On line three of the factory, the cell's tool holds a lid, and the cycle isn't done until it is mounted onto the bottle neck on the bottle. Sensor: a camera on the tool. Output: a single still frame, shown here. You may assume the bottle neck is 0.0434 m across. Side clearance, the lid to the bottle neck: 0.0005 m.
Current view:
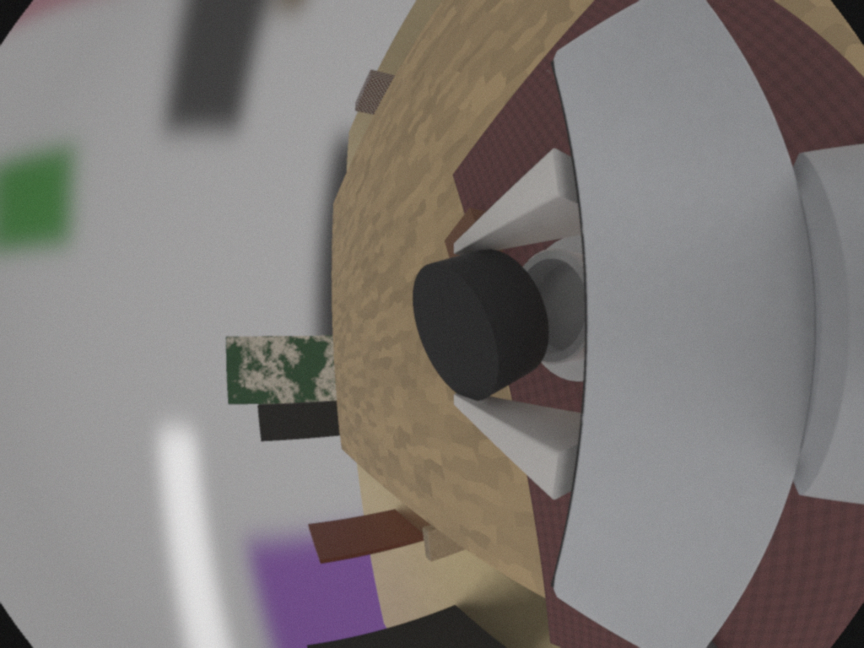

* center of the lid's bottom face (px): [498, 314]
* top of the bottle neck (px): [547, 306]
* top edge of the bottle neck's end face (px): [548, 250]
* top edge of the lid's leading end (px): [483, 249]
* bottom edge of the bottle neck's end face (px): [545, 361]
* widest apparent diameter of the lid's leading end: 132 px
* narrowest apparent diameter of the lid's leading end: 81 px
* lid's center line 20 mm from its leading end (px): [453, 332]
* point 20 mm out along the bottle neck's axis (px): [508, 303]
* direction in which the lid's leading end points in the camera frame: [0.84, -0.32, 0.43]
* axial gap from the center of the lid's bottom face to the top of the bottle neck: 16.9 mm
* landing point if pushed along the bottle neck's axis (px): [531, 314]
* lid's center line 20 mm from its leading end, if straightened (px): [451, 313]
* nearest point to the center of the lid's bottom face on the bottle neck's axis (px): [515, 304]

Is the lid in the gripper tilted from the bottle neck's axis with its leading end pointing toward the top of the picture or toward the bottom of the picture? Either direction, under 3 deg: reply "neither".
up

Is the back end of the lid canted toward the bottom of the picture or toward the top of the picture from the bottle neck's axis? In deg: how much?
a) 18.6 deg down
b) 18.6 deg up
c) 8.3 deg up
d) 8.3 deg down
a

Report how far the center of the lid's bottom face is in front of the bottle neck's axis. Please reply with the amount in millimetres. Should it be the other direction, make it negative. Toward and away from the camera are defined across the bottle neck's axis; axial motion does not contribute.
-8.8
